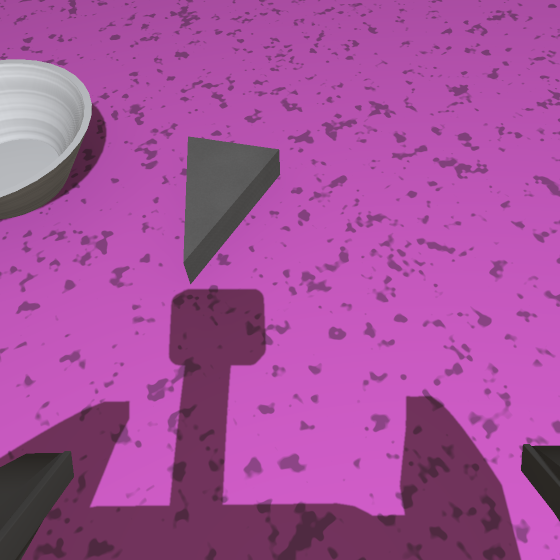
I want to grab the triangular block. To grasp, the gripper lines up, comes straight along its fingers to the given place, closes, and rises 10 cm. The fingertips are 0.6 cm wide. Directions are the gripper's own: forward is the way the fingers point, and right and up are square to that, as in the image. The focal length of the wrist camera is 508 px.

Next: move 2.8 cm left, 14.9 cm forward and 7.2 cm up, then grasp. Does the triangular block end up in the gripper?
No.
